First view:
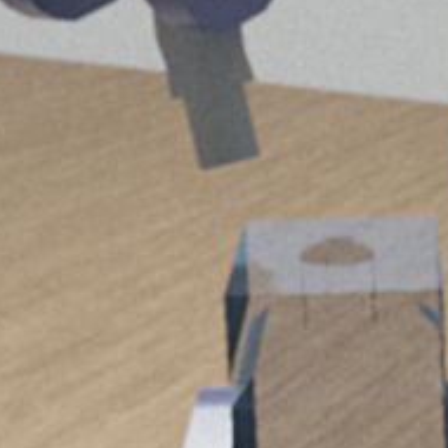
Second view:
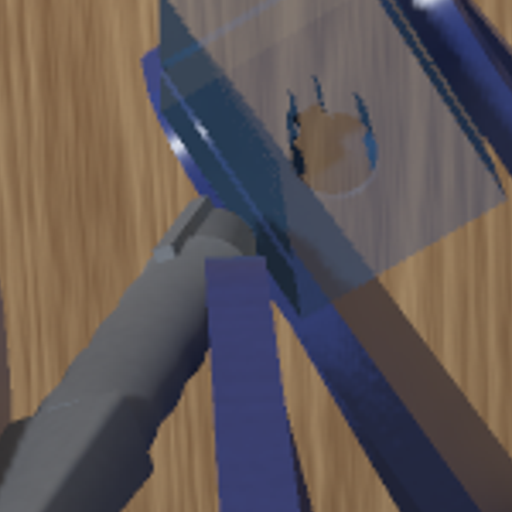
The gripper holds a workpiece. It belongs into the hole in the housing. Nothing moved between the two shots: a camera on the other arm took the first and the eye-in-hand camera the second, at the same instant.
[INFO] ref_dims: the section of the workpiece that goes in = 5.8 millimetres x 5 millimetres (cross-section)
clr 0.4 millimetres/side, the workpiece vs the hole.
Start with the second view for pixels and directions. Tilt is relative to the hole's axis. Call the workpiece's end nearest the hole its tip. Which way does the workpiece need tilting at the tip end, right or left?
Left
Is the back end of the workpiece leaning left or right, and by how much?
Left, 16°
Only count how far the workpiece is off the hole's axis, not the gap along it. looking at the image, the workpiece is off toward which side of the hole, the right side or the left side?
the left side
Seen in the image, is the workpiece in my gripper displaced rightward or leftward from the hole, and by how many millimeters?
Leftward, 8.3 mm
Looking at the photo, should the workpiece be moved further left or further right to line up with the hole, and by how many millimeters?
Further right, 8.3 mm
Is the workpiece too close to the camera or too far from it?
Too far
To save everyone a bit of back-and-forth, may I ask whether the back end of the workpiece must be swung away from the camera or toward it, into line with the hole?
Away
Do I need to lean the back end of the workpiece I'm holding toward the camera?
No.
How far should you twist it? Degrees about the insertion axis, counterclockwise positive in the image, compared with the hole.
+9
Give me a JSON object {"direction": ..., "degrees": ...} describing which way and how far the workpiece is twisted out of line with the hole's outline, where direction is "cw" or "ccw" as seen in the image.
{"direction": "cw", "degrees": 9}
